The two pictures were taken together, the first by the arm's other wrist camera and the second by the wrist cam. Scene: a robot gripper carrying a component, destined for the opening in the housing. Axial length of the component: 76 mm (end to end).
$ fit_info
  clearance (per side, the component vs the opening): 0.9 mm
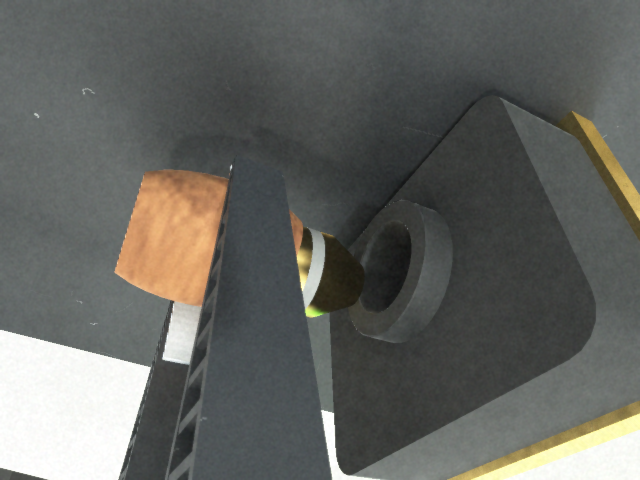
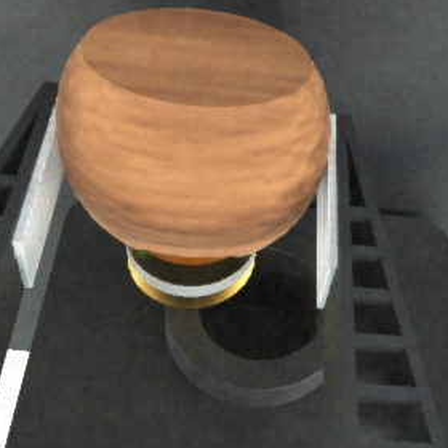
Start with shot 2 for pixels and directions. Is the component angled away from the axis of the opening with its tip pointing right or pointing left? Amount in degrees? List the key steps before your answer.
Tip at (191, 281)
50 mm back along its center line: (196, 151)
If it were straight, that would be at (199, 149)
The difference has a component of 2.8 px left
At about 5.21 px/mm, that's 2.8 / 5.21 = 0.5 mm
Its back end leans asin(0.5 / 50) = 1° that way, so its tip points right
=> Right, 1°
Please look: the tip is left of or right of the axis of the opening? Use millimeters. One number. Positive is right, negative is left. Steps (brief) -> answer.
Tip at (191, 281), opening at (261, 300)
Gap along the axis ≈ 0.3 mm
Pushed straight in, it lands at (191, 281)
Its miss has a component of 71.9 px left
Scale that way ≈ 4.15 px/mm
Offset = 71.9 / 4.15 = 17.3 mm
=> -17.3
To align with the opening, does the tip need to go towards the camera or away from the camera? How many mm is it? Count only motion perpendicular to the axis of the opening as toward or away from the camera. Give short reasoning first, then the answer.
Shot 2: tip at (191, 281), opening at (261, 300)
Shot 1: tip at (353, 284), opening at (381, 266)
Let g be the gap along the axis, d the offset away from shot 2's camera, and s the offset to the right in shot 2
s ≈ -17.3 mm
In shot 2 it looks 1.6 mm out along the axis: 0.5 g + 0.87 d + 0.08 s = 1.6
In shot 1 it looks 7.6 mm out along the axis: 0.87 g + 0.33 d - 0.36 s = 7.6
Solving: g = 0.4 mm, d = 3.2 mm
=> Towards, 3.2 mm
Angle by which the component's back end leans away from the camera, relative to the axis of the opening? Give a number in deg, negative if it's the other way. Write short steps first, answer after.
Tip at (191, 281)
50 mm back along its center line: (196, 151)
If it were straight, that would be at (199, 149)
The difference has a component of 2.9 px towards the camera
At about 3.95 px/mm, that's 2.9 / 3.95 = 0.7 mm
Its back end leans asin(0.7 / 50) = 1° that way, so its tip points away from the camera
=> -1
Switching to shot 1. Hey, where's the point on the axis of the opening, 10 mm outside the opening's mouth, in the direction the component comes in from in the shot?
(355, 258)
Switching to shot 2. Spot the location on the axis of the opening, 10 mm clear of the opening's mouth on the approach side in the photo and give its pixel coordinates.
(265, 279)
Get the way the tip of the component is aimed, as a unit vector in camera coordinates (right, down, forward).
[-0.17, 0.64, 0.75]
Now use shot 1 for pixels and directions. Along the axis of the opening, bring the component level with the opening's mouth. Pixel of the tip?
(353, 285)
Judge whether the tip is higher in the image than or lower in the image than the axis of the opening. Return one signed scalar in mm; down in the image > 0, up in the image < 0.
8.7
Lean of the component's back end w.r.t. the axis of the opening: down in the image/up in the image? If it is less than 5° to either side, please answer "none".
none
